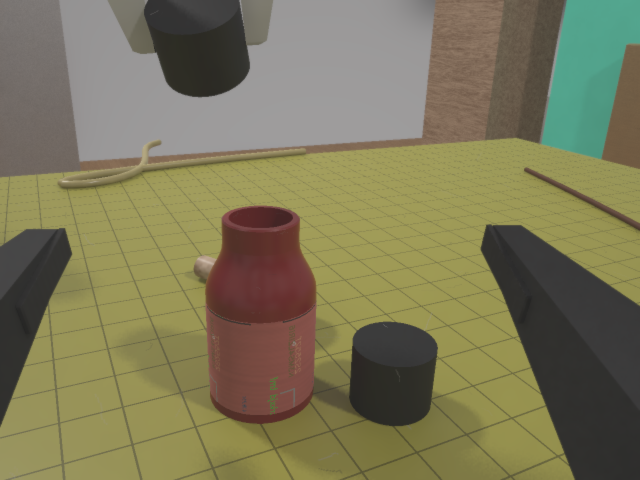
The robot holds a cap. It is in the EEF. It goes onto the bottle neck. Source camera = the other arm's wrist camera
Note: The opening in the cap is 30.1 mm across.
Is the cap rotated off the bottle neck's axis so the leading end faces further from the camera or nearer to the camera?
further

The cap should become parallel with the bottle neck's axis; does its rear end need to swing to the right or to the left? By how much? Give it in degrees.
right, 8 deg

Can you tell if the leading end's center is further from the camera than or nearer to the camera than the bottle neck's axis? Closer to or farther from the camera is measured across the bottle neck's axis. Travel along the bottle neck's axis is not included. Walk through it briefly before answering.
Leading end at [207, 68], bottle neck at [260, 217]
Gap along the axis ≈ 48.0 mm
Pushed straight on, it lands at [212, 190]
Its miss has a component of 27.0 px further from the camera
Scale that way ≈ 0.79 px/mm
Offset = 27.0 / 0.79 = 34.2 mm
Answer: further
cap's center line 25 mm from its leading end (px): [192, 8]
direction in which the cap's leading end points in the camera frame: [0.04, 0.57, 0.82]
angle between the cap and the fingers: 31 deg
